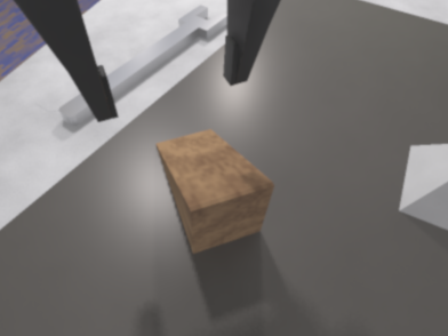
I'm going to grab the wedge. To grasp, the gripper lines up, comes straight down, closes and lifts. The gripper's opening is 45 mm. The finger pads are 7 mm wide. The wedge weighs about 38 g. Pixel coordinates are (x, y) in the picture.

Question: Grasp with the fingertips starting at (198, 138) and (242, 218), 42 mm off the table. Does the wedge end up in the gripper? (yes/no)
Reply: no
